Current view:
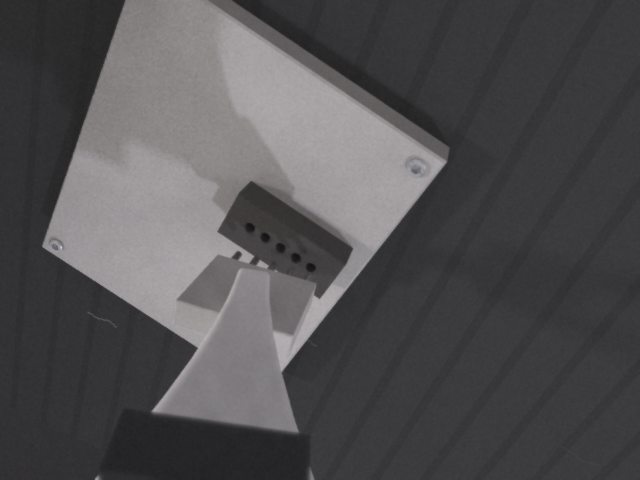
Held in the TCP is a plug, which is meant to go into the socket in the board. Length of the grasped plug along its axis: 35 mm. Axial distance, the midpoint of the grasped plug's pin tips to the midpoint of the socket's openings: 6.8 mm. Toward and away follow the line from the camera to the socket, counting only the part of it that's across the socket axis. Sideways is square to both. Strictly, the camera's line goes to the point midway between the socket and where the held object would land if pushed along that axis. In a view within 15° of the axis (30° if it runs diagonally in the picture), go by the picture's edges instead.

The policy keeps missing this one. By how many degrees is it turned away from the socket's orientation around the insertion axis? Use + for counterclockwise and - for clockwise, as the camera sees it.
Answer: 19°

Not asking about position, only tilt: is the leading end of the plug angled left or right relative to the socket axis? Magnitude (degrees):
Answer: 0 degrees

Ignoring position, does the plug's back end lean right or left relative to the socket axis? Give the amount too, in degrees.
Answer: 0 degrees

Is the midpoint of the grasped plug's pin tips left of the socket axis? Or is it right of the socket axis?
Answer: Right

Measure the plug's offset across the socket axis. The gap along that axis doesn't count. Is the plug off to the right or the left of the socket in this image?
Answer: The right

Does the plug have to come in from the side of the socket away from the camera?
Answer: Yes

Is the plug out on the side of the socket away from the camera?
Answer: Yes

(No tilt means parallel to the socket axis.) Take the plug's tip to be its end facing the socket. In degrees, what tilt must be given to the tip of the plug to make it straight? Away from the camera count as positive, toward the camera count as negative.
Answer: -7°

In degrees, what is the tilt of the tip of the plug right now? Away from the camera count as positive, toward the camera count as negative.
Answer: +7°
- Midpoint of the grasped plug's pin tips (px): (273, 264)
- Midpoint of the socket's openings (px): (280, 248)
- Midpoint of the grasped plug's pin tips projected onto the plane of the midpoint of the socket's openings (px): (281, 253)
